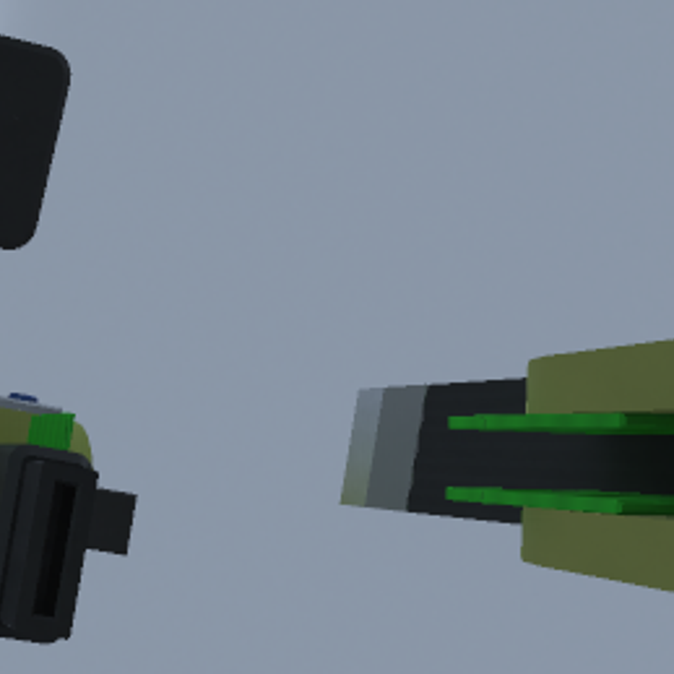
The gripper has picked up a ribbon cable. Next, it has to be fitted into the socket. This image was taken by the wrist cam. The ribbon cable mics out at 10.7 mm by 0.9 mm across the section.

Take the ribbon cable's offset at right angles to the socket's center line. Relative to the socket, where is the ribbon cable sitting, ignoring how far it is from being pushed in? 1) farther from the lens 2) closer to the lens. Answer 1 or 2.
1
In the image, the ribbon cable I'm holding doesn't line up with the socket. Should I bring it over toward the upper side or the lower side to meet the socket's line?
lower
